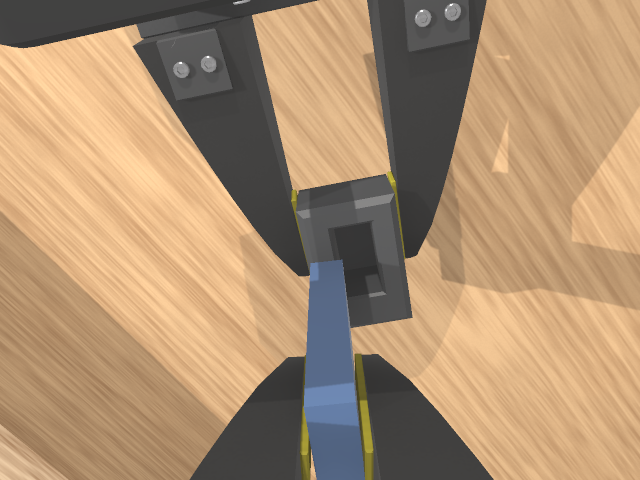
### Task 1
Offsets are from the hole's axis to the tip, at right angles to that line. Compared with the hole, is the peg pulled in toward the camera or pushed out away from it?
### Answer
Pushed out
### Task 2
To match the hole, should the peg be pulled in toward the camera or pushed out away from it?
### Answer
Pulled in
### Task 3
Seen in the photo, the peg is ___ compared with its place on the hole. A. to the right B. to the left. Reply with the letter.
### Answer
B
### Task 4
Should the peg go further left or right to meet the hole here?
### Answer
right
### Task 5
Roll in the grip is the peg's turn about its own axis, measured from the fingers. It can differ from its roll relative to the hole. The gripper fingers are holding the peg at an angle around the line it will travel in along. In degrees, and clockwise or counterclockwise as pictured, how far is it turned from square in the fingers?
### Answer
5 degrees, counterclockwise
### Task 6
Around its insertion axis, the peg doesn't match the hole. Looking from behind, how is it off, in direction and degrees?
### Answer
Clockwise by 4°
